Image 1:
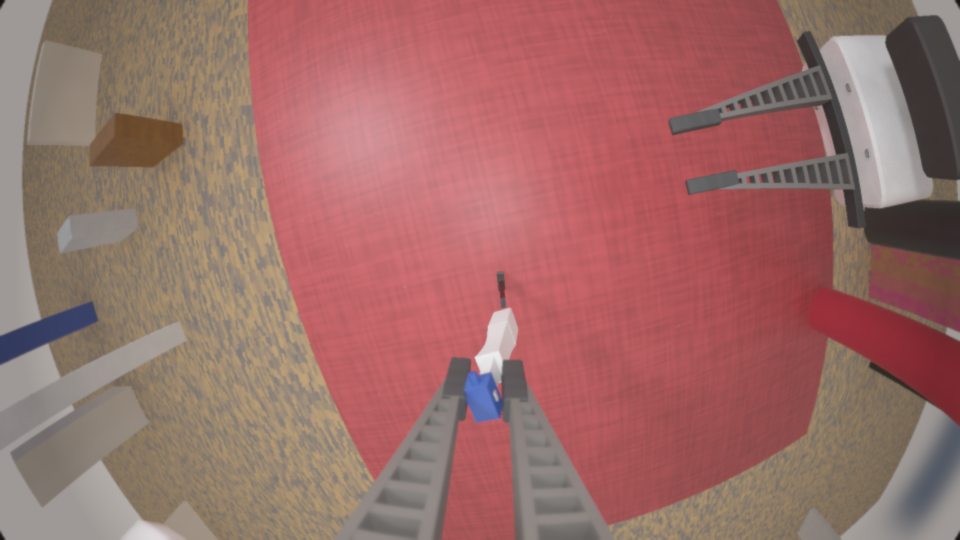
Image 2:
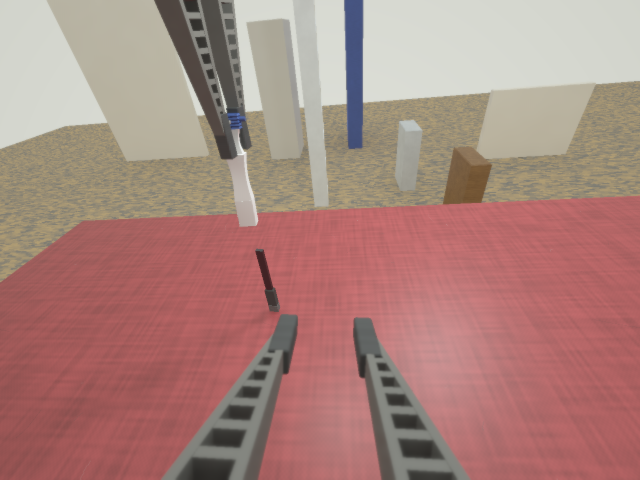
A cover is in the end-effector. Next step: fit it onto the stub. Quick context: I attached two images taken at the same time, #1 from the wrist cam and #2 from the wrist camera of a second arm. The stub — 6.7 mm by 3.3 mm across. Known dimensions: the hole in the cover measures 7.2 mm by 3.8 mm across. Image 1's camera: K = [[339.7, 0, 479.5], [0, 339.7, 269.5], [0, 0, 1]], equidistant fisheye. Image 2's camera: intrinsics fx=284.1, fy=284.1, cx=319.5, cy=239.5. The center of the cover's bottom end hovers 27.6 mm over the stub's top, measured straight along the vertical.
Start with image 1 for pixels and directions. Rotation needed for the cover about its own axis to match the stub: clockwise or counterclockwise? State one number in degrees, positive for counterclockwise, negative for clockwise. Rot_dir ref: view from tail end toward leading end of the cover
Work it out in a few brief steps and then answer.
Across its leading end, its midline runs from [497, 323] to [514, 318]
Matched to the stub, that would run from [496, 321] to [515, 320]
So it's rolled about 13° counterclockwise
Answer: -13
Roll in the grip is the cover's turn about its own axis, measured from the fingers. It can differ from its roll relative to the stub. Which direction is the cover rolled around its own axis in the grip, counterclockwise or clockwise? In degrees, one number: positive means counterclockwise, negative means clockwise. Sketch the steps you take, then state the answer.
Across its leading end, its midline runs from [497, 323] to [514, 318]
Square in the fingers, that would run from [496, 320] to [515, 321]
So it's rolled about 21° counterclockwise
Answer: 21
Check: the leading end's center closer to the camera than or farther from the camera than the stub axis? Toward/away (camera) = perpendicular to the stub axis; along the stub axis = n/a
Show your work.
Image 1: leading end at [506, 321], stub at [503, 302]
Image 2: leading end at [249, 223], stub at [259, 250]
Let g be the gap along the axis, d the offset away from image 1's camera, and s the offset to the right in image 1
s ≈ 0.4 mm
In image 1 it looks 10.2 mm out along the axis: 0.28 g + 0.96 d = 10.2
In image 2 it looks 22.9 mm out along the axis: 0.81 g + 0.28 d - 0.52 s = 22.9
Solving: g = 27.6 mm, d = 2.6 mm
Answer: farther
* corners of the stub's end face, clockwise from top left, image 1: [500, 297], [505, 297], [506, 307], [501, 308]
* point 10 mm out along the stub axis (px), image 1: [503, 307]
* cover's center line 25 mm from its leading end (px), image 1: [501, 338]
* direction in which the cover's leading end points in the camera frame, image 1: [0.17, -0.19, 0.97]
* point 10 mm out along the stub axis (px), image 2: [256, 240]
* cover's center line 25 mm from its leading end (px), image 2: [243, 194]
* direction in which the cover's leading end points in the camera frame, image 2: [0.05, 0.88, 0.48]
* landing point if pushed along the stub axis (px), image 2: [256, 250]
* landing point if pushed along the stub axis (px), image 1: [504, 306]
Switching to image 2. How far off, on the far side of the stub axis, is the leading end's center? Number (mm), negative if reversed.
0.9
